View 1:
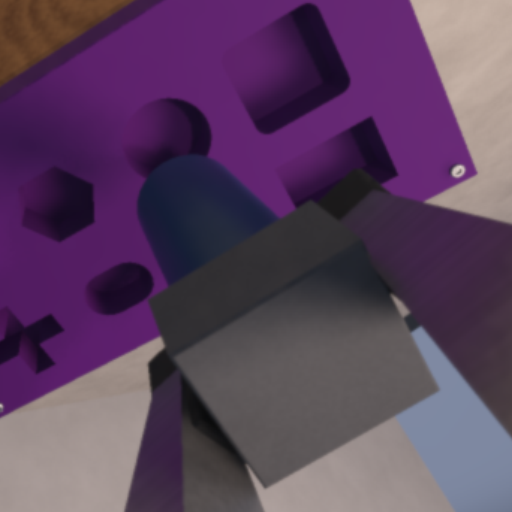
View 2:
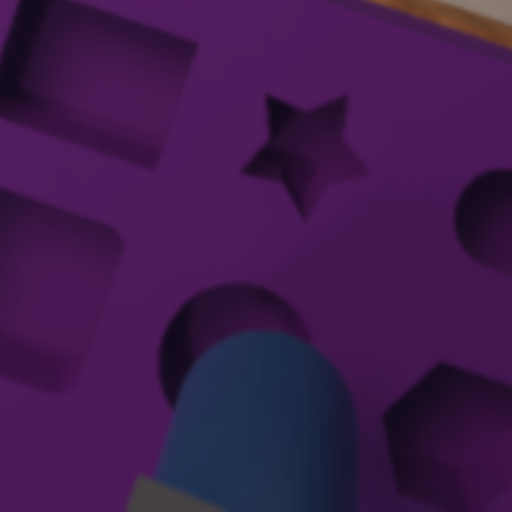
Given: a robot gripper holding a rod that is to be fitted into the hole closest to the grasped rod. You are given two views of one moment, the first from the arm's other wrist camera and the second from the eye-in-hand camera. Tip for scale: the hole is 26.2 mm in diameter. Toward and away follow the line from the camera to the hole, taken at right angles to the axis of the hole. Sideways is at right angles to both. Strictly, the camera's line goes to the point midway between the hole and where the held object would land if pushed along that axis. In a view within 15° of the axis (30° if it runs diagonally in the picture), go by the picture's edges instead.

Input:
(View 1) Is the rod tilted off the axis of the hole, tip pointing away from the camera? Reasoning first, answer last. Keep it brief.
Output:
Tip at (188, 204)
50 mm back along its center line: (270, 318)
If it were straight, that would be at (245, 340)
The difference has a component of 11.3 px toward the camera
At about 4.82 px/mm, that's 11.3 / 4.82 = 2.3 mm
Its back end leans asin(2.3 / 50) = 3° that way, so its tip points away from the camera
So: yes
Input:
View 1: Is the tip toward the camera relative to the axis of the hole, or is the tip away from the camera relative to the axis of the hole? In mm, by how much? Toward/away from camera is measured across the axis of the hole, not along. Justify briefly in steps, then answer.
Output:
View 1: tip at (188, 204), hole at (166, 141)
View 2: tip at (266, 424), hole at (236, 363)
Let g be the gap along the axis, d the offset away from view 1's camera, and s the offset to the right in view 1
s ≈ -1.4 mm
In view 1 it looks 16.5 mm out along the axis: 0.38 g + 0.93 d + 0.01 s = 16.5
In view 2 it looks 7.7 mm out along the axis: 0.41 g - 0.81 d - 0.42 s = 7.7
Solving: g = 29.0 mm, d = 5.9 mm
So: away, 5.9 mm
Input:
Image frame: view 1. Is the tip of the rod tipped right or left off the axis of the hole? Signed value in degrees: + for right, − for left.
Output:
-6
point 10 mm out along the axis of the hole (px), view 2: (237, 392)
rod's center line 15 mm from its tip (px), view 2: (257, 482)
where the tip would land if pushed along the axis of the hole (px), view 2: (260, 335)
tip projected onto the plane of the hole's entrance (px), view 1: (169, 160)
